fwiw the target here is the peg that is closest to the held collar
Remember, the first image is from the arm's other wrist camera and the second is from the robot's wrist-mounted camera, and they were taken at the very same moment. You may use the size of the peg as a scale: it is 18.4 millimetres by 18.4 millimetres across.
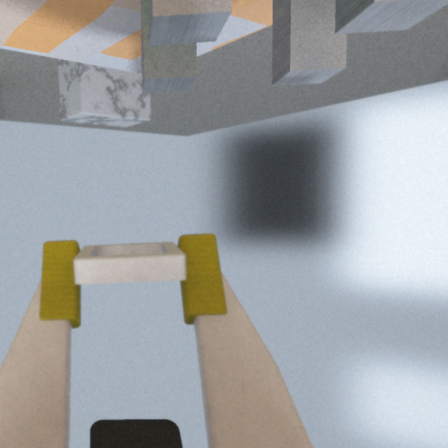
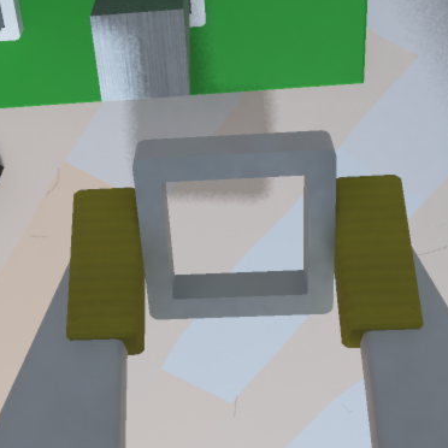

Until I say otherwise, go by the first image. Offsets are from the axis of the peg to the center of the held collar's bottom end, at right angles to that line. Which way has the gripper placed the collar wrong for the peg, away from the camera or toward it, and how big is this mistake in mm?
Toward the camera, 4.8 mm.

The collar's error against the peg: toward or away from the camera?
Toward

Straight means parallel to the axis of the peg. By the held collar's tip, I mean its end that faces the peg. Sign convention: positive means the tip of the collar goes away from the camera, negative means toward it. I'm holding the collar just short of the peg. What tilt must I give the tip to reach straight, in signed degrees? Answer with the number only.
2

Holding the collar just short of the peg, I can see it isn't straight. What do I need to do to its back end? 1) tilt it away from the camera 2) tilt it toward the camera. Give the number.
2

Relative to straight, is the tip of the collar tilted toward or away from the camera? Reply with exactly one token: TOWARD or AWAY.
TOWARD

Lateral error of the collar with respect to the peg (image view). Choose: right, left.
Left

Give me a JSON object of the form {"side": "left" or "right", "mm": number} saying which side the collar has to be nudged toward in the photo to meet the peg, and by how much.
{"side": "right", "mm": 15.9}

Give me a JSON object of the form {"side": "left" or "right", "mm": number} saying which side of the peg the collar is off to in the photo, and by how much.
{"side": "left", "mm": 15.9}
